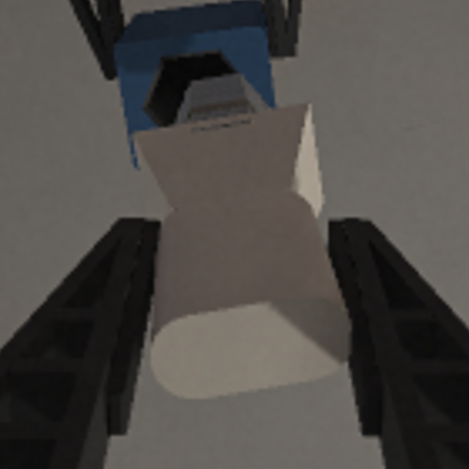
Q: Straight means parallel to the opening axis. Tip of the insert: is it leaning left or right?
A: Left.

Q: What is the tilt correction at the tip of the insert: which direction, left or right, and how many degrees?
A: Right, 3.4°

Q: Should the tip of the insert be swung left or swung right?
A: It should be swung right.

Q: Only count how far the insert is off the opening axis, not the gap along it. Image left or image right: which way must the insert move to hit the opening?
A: Image left

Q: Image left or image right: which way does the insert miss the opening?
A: Image right
